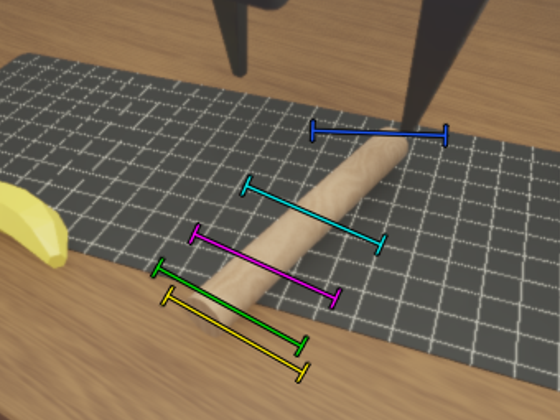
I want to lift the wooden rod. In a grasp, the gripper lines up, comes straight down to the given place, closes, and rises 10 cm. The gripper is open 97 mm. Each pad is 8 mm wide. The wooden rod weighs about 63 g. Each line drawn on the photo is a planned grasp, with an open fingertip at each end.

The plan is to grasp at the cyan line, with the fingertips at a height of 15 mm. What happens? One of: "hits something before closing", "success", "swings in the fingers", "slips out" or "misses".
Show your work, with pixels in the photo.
Open fingertips: (246, 185) and (381, 244)
Way in: clear.
The fingers overlap it by 11 mm from their tips.
Width at the pads: 25 mm
Once gripped, the pads press on it about 10° from head-on.
Weight: about 63 g
Center of mass: (312, 217), 2 mm horizontally from the middle of where it's gripped
The pads can hold that.
Answer: success
